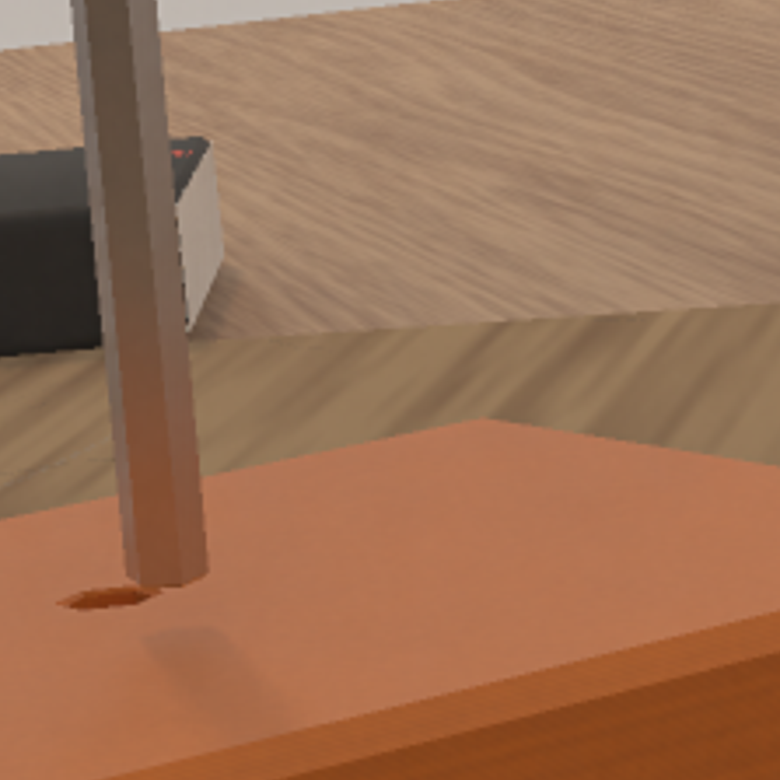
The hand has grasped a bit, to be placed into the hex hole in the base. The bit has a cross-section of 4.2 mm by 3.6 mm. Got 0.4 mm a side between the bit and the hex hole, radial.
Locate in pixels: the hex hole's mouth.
(109, 597)
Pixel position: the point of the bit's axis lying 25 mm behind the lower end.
(121, 86)
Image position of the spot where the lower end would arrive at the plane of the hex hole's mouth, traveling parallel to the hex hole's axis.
(173, 625)
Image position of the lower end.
(167, 578)
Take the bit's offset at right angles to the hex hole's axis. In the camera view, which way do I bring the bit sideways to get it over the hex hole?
To the left
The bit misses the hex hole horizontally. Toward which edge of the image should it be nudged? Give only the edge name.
left
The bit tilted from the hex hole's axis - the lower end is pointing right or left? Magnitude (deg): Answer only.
Left, 1°
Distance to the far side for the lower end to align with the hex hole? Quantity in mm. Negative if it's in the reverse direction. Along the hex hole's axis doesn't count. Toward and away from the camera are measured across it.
+8.7
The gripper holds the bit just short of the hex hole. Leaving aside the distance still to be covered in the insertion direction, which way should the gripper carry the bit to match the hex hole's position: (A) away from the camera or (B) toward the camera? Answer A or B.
A
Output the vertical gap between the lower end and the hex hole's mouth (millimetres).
2.4 mm
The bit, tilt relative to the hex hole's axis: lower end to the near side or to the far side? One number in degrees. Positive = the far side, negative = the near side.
+6
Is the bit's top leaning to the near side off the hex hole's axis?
Yes
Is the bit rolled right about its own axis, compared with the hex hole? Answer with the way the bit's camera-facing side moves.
No
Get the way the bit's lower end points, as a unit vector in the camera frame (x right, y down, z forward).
[0.07, 0.97, 0.25]
